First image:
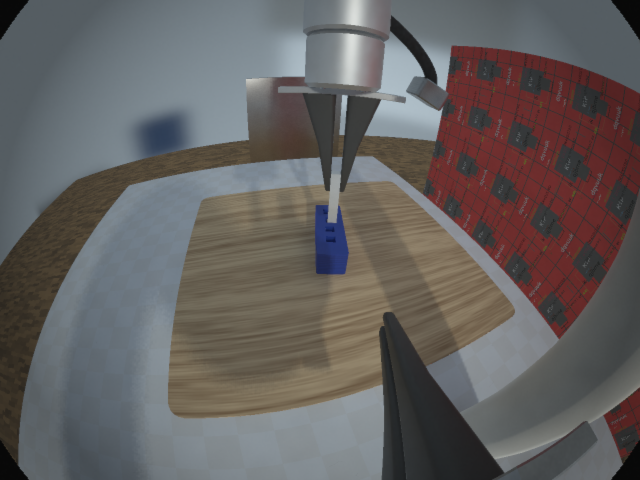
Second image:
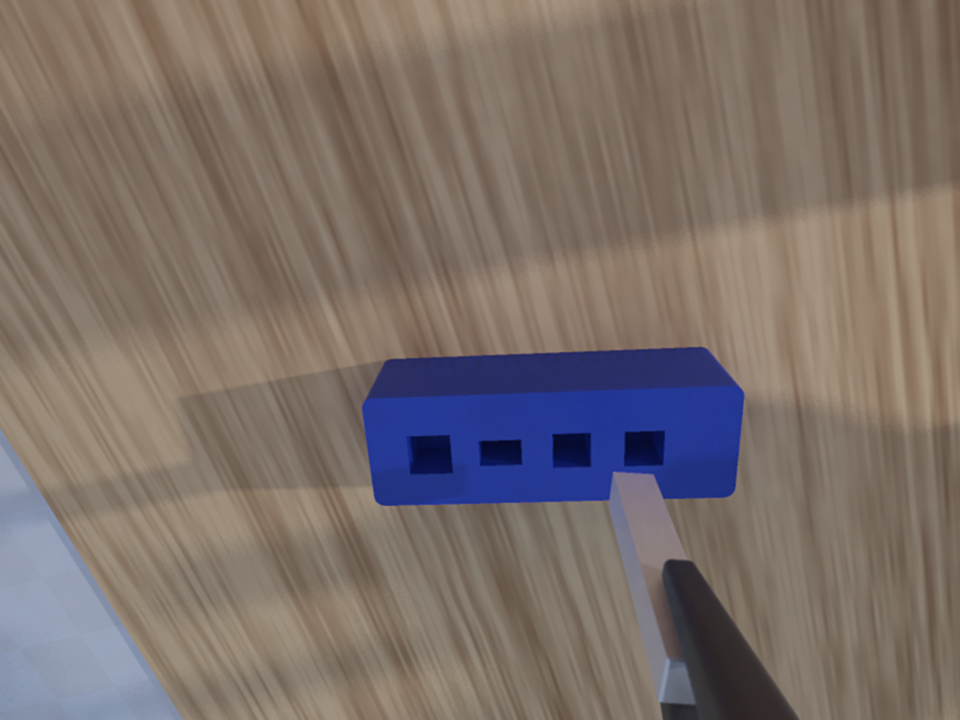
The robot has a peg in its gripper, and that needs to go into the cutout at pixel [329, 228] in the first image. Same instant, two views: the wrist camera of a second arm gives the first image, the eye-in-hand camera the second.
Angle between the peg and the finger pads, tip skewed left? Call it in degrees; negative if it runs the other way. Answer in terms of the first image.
0
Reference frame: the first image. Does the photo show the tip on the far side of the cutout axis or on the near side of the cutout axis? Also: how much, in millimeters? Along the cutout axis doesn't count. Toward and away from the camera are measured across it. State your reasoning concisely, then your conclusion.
The first image: tip at [332, 220], cutout at [329, 228]
The second image: tip at [630, 489], cutout at [571, 450]
Let g be the gap along the axis, d the offset away from the first image's camera, and s the offset to the right in the first image
s ≈ 1.8 mm
In the first image it looks 10.0 mm out along the axis: 0.81 g + 0.58 d = 10.0
In the second image it looks 12.9 mm across the axis (right is positive): -0.96 d + 0.26 s = 12.9
Solving: g = 21.6 mm, d = -13.0 mm
=> 13.0 mm to the near side
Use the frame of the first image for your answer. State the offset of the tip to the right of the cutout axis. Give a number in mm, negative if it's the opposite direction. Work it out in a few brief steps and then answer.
Tip at [332, 220], cutout at [329, 228]
Gap along the axis ≈ 21.5 mm
Pushed straight in, it lands at [330, 235]
Its miss has a component of 1.5 px right
Scale that way ≈ 0.81 px/mm
Offset = 1.5 / 0.81 = 1.9 mm
=> +1.9
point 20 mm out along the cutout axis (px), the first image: [330, 215]
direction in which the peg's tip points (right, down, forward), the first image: [-0.04, 0.78, 0.62]
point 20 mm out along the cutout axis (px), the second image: [578, 488]
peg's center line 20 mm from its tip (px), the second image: [645, 537]
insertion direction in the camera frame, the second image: [0.05, -0.36, 0.93]
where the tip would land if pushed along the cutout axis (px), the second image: [617, 448]
